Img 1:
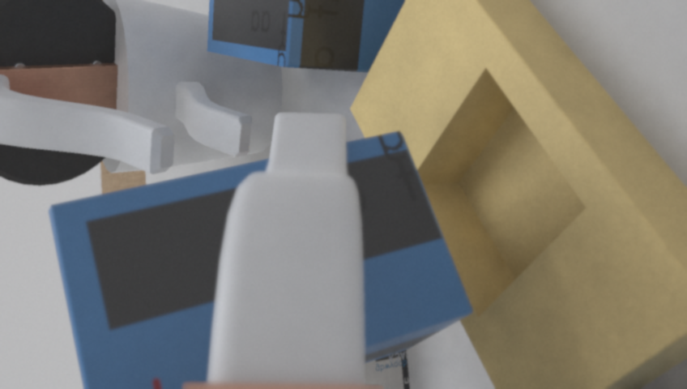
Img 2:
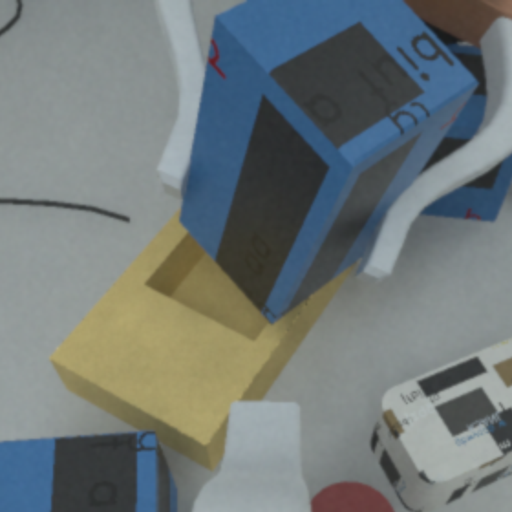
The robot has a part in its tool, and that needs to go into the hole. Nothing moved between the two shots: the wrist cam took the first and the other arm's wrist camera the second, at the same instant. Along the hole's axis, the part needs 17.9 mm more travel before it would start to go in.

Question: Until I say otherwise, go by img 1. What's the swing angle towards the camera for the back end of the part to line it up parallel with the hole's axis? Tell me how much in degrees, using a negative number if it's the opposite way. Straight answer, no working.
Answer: 13
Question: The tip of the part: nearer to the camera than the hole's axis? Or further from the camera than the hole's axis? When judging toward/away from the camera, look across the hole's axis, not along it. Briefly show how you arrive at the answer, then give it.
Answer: Img 1: leading end at (407, 247), hole at (482, 194)
Img 2: leading end at (274, 240), hole at (233, 267)
Let g be the gap along the axis, d the offset away from img 1's camera, and s the offset downward in img 1
s ≈ 11.8 mm
In img 1 it looks 18.9 mm out along the axis: 0.73 g + 0.68 d - 0.03 s = 18.9
In img 2 it looks 7.5 mm out along the axis: 0.63 g - 0.74 d + 0.24 s = 7.5
Solving: g = 18.0 mm, d = 9.0 mm
=> further
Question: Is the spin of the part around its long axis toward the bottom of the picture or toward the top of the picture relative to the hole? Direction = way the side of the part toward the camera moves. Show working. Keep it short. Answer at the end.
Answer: Across its leading end, its midline runs from (379, 172) to (438, 328)
Matched to the hole, that would run from (374, 183) to (445, 321)
So it's rolled about 15° toward the bottom of the picture
=> down
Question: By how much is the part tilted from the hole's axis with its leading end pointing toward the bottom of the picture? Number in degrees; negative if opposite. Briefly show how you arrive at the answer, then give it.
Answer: Leading end at (407, 247)
50 mm back along its center line: (209, 302)
If it were straight, that would be at (215, 267)
The difference has a component of 37.8 px toward the bottom of the picture
At about 4.61 px/mm, that's 37.8 / 4.61 = 8.2 mm
Its back end leans asin(8.2 / 50) = 9° that way, so its leading end points toward the top of the picture
=> -9
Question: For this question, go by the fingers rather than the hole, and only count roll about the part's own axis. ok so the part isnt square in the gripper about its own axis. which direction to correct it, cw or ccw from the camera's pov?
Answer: ccw
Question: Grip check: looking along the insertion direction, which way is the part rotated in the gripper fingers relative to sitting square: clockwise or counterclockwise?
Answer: Clockwise
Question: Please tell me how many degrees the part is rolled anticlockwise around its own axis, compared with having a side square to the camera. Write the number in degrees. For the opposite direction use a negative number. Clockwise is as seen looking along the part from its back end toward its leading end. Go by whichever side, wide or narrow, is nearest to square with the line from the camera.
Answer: 13
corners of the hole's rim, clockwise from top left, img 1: (485, 67), (586, 207), (478, 317), (407, 185)
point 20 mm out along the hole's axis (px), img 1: (418, 198)
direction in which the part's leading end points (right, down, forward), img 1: [0.92, -0.22, 0.31]
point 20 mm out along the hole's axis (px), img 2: (229, 227)
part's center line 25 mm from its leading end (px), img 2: (294, 192)
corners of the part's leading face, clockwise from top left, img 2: (182, 223), (277, 163), (361, 255), (271, 322)
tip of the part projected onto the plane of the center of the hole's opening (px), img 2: (274, 275)
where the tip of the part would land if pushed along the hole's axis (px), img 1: (462, 242)
